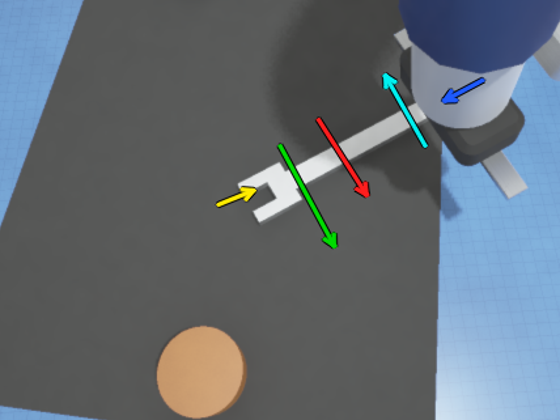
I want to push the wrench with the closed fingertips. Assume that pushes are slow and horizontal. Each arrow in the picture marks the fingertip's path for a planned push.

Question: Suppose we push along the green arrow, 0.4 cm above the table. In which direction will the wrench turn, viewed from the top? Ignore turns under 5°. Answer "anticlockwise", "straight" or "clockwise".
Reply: anticlockwise

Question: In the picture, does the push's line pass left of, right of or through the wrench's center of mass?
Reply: Left of it

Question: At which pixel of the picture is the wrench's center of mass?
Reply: [344, 153]

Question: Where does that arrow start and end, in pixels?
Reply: From [280, 145] to [334, 245]
